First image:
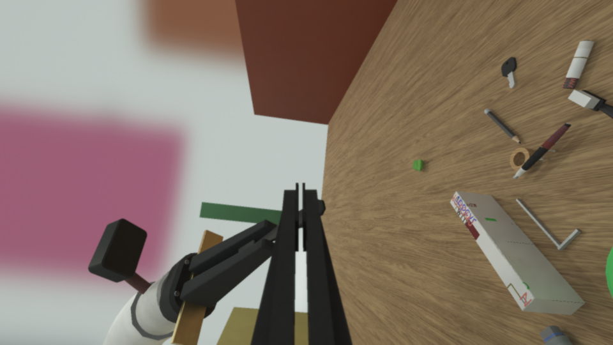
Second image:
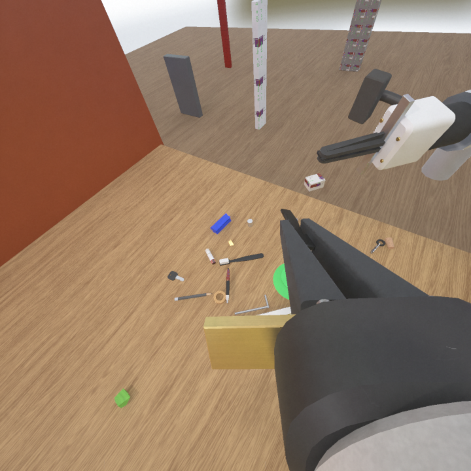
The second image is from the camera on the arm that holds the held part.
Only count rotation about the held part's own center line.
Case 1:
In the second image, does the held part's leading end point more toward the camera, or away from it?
Away
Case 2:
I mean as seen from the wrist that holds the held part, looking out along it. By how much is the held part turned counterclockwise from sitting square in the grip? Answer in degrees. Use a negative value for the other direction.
-15
